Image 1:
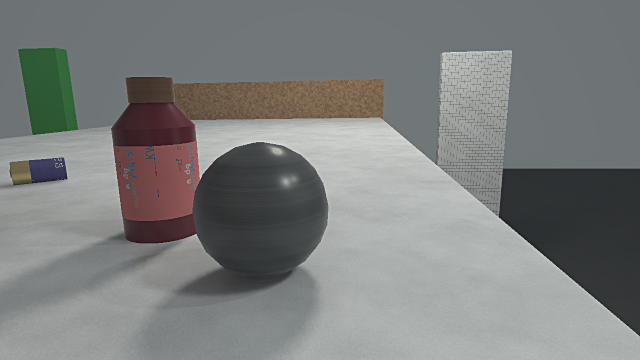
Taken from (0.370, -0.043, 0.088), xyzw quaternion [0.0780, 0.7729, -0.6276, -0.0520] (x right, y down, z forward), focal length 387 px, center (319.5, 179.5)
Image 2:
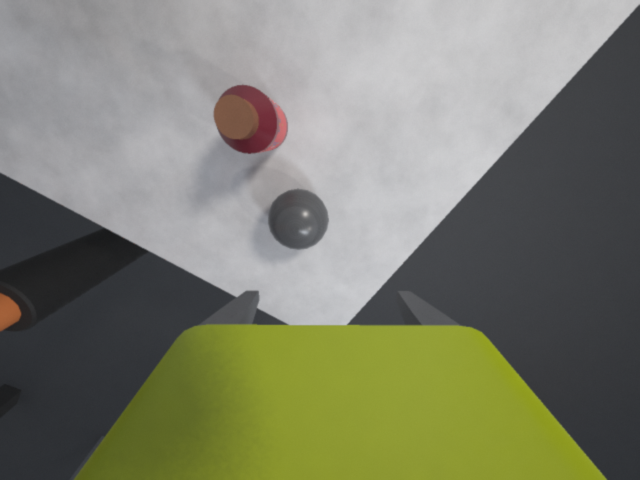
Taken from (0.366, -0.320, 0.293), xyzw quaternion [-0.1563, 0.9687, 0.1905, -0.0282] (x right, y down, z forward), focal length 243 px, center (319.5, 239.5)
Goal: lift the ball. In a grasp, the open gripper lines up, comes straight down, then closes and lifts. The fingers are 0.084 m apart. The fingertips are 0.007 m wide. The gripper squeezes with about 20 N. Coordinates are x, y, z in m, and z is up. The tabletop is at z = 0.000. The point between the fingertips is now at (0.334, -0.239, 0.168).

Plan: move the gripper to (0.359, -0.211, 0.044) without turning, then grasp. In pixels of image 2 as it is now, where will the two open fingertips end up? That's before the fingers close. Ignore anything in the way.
(258, 243) and (333, 243)

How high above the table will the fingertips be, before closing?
0.044 m

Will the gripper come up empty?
Yes.

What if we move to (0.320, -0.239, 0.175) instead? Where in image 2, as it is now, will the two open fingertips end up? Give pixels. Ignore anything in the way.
(280, 307) and (422, 308)

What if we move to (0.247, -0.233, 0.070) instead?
(362, 265) and (444, 265)

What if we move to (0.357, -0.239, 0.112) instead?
(248, 247) and (351, 247)

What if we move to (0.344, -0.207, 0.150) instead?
(242, 311) and (359, 311)
